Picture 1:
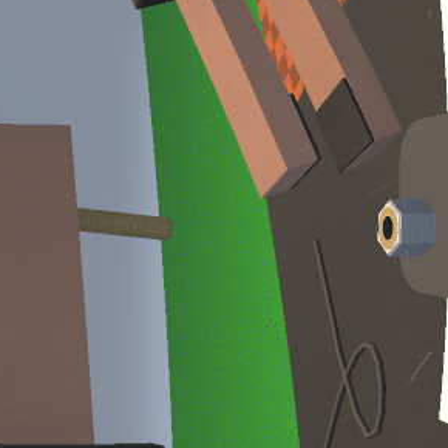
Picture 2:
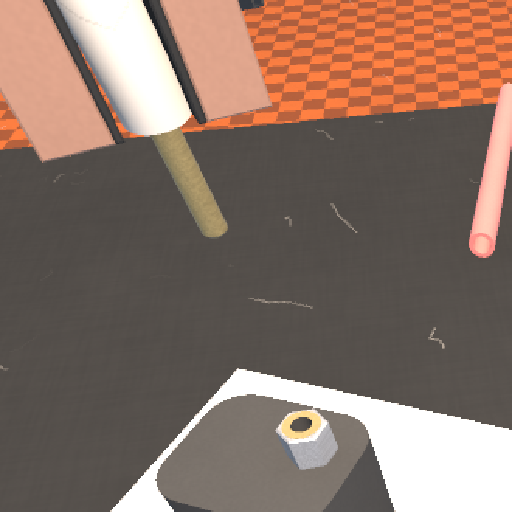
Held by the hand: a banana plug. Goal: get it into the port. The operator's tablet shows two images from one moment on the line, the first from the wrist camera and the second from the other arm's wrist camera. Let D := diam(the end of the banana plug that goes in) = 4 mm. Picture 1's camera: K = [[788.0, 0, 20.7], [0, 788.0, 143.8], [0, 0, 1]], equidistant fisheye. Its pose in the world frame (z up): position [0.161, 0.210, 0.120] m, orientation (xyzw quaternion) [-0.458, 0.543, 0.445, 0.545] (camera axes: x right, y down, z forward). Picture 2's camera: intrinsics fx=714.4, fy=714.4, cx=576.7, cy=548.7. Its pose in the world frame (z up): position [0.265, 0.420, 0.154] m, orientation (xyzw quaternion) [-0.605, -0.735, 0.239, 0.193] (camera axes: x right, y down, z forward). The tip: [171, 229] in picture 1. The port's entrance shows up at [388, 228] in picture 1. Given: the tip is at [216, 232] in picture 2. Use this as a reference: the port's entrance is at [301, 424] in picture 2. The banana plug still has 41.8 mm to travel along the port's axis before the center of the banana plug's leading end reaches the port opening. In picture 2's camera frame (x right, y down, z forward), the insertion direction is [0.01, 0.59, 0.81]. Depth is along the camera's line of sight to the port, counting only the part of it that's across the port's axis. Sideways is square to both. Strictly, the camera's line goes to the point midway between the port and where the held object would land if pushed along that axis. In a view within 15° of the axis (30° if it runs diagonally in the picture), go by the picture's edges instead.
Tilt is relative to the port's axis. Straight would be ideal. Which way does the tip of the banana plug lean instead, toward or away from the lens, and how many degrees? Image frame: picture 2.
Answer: Away from the lens, 5°

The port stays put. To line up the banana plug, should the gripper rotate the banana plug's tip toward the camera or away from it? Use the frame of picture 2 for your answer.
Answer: Rotate the tip 5° toward the camera.

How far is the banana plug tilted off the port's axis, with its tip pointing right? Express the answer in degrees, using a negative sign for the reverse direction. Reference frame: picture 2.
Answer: 3

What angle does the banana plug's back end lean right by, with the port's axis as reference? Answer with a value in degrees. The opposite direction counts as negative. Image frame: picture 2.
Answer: -3
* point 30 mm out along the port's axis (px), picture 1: [236, 229]
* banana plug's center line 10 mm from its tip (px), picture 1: [114, 223]
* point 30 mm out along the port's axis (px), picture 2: [245, 297]
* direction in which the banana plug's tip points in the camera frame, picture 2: [0.01, 0.50, 0.87]
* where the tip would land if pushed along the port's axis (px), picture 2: [300, 424]
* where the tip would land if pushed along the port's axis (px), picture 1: [388, 227]
